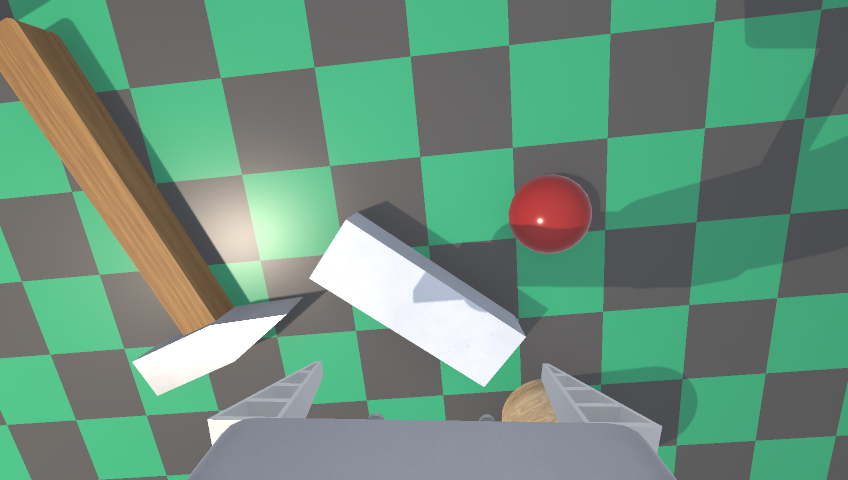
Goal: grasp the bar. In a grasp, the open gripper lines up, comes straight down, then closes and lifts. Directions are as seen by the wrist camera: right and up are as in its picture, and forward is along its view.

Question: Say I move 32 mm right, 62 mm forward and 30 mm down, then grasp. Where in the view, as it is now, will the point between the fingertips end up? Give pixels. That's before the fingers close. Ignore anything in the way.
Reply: (478, 378)

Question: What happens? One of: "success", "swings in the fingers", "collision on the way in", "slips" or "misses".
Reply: misses

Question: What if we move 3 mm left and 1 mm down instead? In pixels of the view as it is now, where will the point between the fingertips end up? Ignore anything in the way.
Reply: (423, 372)

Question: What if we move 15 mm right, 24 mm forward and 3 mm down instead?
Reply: (459, 358)
